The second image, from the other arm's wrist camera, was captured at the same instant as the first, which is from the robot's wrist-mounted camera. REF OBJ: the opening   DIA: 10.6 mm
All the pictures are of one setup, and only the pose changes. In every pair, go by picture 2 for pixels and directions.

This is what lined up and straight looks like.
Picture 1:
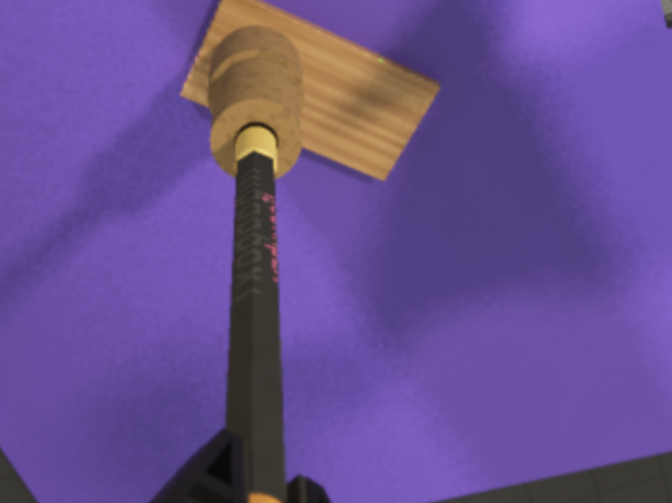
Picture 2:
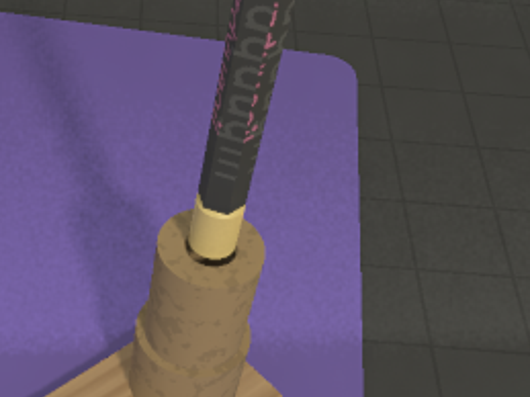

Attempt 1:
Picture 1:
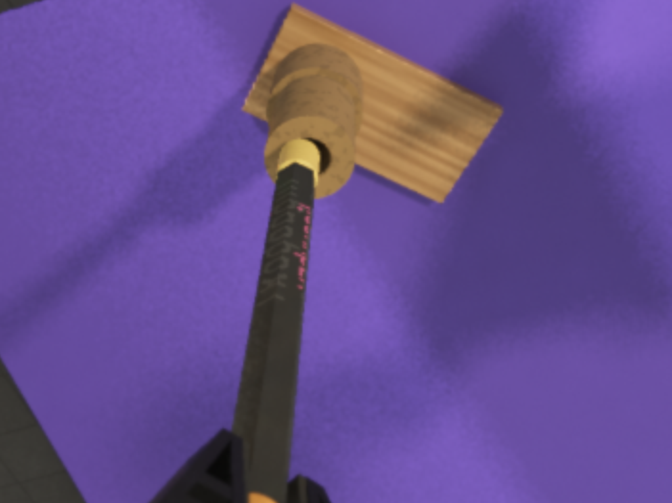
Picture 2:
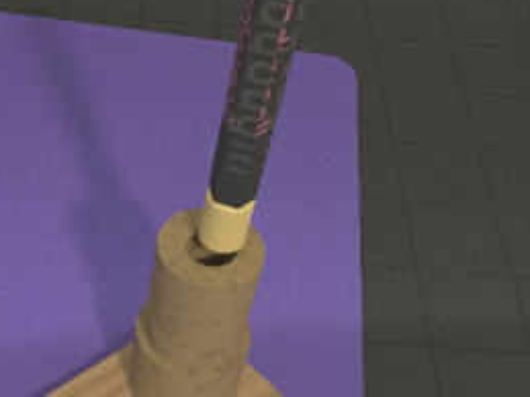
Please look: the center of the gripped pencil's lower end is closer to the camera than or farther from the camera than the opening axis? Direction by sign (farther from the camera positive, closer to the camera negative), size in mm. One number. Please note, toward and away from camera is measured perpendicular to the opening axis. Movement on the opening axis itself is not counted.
2.0
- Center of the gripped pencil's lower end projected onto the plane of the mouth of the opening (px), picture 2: (220, 241)

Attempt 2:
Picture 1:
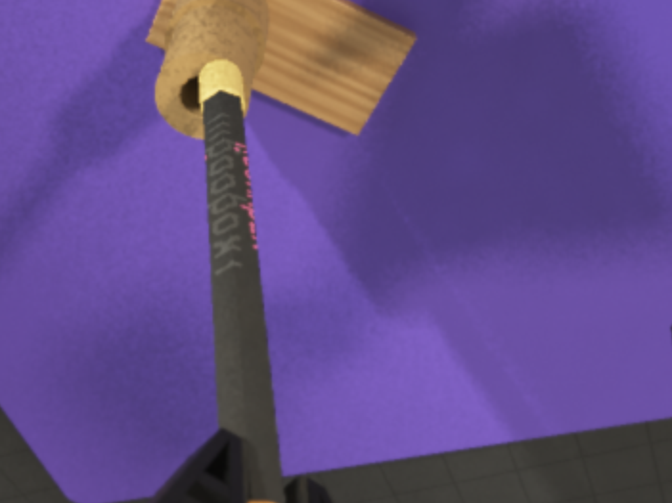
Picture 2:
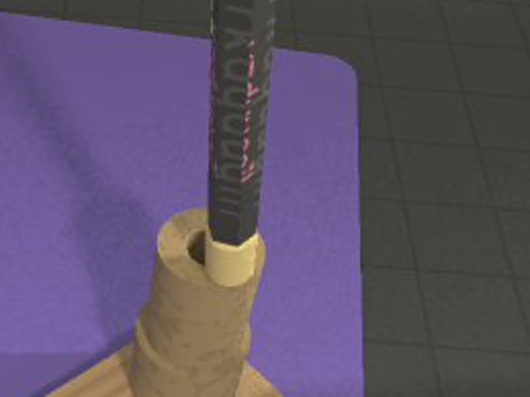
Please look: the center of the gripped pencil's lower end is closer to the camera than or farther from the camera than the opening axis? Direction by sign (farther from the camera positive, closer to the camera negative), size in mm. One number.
-5.9
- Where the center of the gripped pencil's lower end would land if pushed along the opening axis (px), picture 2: (228, 271)

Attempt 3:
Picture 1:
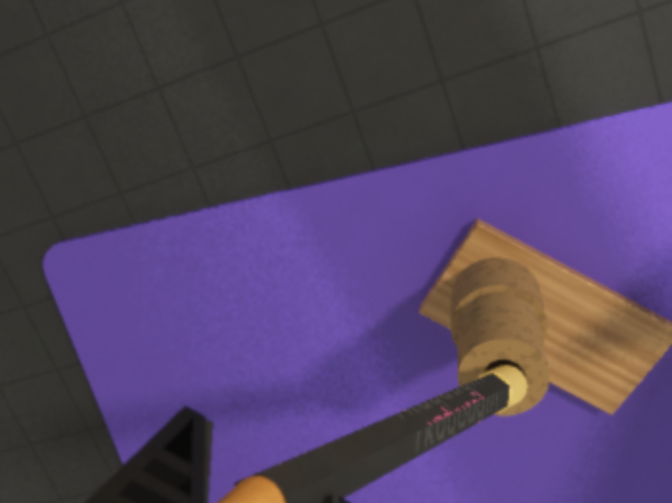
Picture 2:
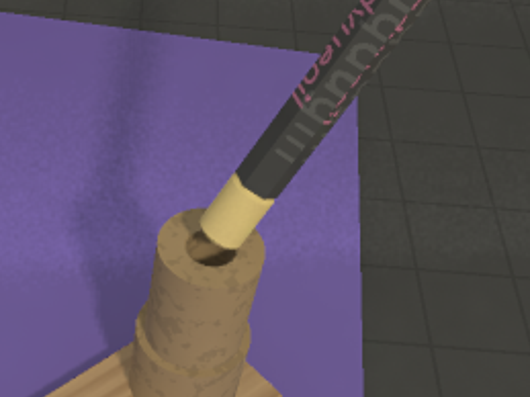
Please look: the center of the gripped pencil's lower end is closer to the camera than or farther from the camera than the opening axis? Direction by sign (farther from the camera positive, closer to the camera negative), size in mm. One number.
-1.2
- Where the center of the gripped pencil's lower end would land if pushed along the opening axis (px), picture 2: (214, 251)
